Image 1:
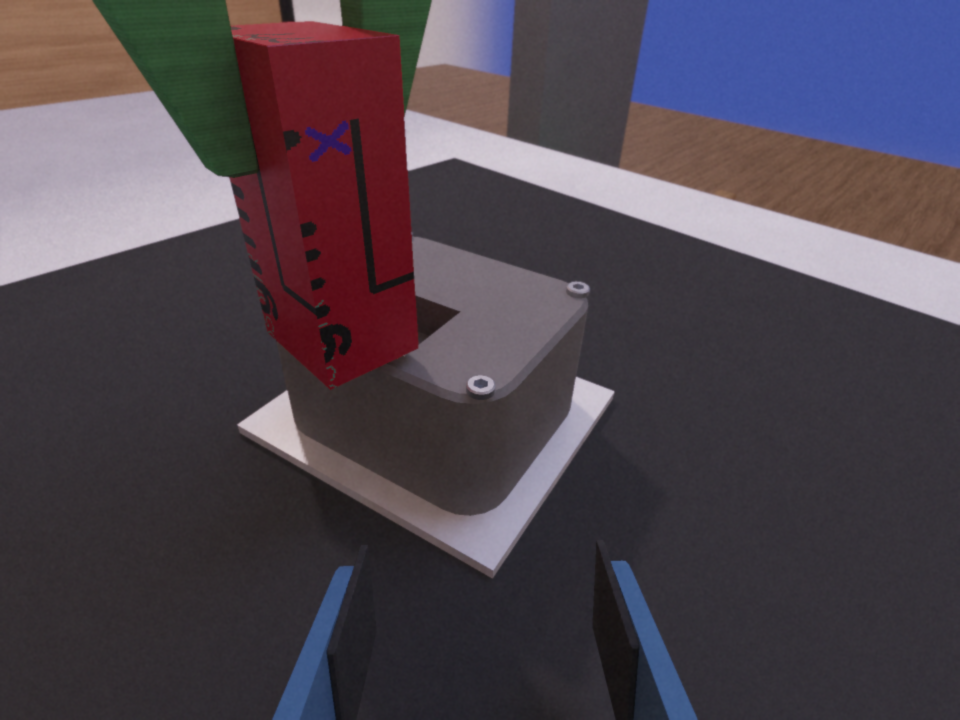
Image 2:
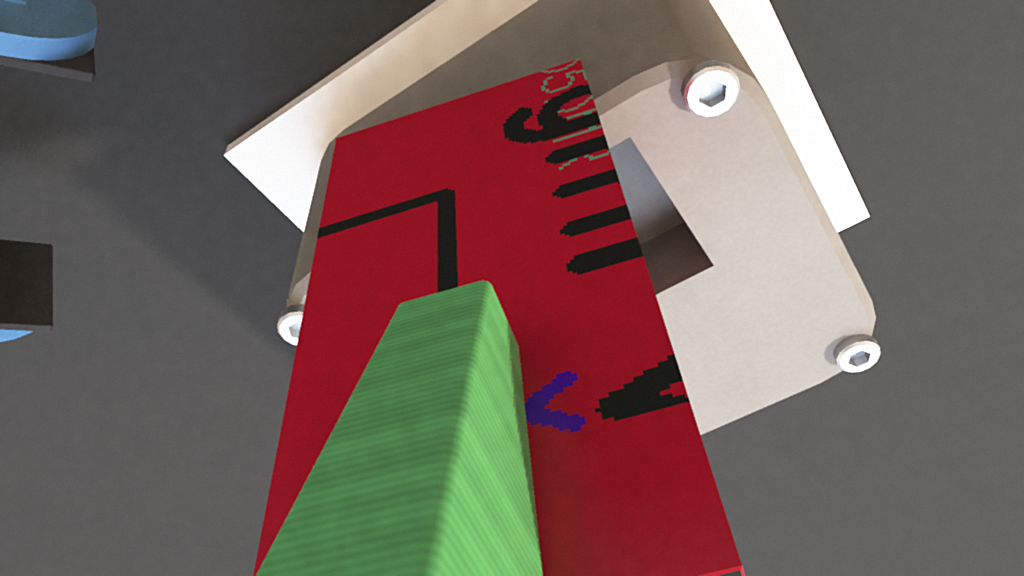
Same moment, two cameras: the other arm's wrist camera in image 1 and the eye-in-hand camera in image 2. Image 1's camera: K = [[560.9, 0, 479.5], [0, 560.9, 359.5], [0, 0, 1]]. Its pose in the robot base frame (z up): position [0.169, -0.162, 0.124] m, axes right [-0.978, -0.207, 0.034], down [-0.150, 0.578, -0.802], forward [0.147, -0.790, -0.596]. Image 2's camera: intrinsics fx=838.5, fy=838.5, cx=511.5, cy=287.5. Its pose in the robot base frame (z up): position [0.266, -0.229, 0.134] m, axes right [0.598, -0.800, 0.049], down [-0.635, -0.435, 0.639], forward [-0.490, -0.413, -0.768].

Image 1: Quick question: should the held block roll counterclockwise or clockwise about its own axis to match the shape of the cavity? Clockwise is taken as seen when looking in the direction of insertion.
counterclockwise
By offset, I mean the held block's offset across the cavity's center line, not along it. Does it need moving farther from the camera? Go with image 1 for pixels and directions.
Yes.
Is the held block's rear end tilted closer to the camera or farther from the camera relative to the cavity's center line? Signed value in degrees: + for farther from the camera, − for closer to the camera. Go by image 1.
1
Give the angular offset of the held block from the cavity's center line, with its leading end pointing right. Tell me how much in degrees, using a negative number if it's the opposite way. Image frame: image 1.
1
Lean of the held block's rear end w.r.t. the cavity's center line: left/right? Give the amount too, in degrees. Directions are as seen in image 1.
left, 1 degree
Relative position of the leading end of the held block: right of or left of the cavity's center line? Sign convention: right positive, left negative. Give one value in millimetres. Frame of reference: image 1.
-12
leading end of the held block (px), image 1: (341, 340)
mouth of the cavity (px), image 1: (386, 314)
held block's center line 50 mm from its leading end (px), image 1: (307, 120)
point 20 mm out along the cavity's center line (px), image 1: (381, 245)
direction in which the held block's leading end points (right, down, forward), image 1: [-0.01, 0.81, 0.59]
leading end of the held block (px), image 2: (488, 181)
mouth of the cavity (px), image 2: (573, 259)
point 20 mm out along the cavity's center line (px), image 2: (591, 362)
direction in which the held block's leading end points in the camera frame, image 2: [-0.07, -0.63, 0.78]
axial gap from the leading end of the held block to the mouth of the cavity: 3 mm
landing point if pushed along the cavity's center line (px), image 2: (487, 170)
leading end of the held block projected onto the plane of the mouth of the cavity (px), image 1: (343, 349)
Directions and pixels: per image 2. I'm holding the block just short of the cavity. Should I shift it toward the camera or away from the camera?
I should shift it away from the camera.
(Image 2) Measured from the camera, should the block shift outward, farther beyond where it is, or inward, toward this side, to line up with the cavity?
Outward
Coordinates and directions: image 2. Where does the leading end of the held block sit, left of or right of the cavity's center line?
left
